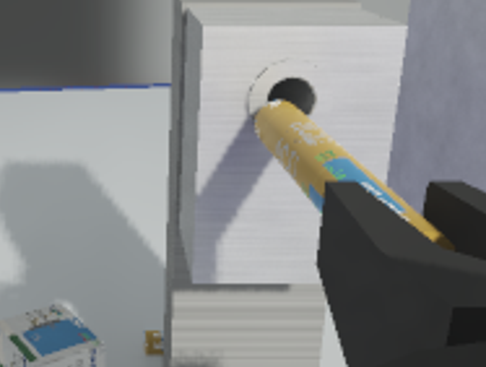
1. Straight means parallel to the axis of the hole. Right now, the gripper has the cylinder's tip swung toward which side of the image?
Left
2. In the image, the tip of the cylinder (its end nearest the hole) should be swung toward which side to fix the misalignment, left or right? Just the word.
right
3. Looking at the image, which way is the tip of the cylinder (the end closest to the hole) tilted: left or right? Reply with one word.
left
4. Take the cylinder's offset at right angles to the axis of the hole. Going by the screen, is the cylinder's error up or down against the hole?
The error is down on the screen.
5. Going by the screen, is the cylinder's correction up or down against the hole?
The correction is up on the screen.
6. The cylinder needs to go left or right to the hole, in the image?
Right
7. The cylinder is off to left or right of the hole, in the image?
Left
